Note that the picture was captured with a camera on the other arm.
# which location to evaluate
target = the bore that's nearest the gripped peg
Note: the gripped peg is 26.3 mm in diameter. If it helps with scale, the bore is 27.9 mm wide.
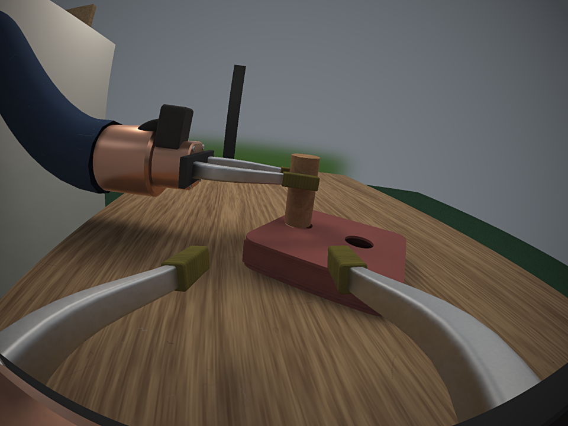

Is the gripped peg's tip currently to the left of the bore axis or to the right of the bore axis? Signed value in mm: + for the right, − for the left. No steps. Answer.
-1
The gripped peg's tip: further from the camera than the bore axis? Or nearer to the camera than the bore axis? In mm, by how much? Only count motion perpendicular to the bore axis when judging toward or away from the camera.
Unclear from this view: probably between 1 mm nearer and 12 mm further. A closer look or another angle would help.
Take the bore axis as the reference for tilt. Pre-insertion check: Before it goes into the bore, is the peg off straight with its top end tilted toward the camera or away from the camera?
Its top end is tilted 3° toward the camera.
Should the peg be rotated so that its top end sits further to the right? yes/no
yes
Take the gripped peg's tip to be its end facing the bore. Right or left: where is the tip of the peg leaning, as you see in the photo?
right
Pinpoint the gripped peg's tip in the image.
(297, 222)
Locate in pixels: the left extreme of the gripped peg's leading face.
(284, 220)
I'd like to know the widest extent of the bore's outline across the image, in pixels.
28
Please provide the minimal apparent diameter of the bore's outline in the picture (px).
9
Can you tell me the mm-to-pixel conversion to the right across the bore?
1.0
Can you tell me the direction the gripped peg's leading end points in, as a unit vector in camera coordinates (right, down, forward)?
[-0.09, 0.93, 0.35]
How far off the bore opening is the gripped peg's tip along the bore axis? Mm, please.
1 mm
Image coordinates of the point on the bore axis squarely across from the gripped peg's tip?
(298, 222)
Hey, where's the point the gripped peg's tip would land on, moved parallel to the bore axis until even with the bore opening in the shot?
(297, 223)
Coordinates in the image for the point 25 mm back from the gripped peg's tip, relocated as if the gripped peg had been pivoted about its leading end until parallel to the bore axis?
(301, 197)
